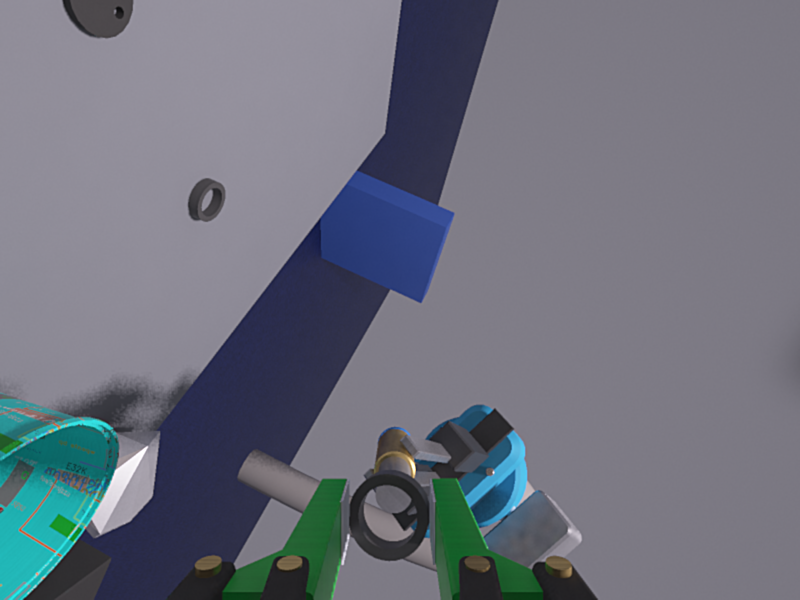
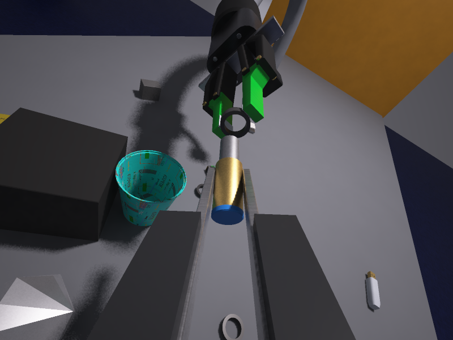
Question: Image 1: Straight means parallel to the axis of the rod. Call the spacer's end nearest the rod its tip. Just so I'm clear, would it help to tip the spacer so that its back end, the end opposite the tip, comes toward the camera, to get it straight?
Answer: No

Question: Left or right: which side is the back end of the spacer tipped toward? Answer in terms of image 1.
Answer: Left

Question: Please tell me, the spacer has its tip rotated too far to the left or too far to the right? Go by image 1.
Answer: Too far to the right.

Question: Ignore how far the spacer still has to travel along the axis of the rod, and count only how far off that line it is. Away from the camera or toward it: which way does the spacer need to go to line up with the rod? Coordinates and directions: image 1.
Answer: away

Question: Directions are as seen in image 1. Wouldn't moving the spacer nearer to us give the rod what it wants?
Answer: No
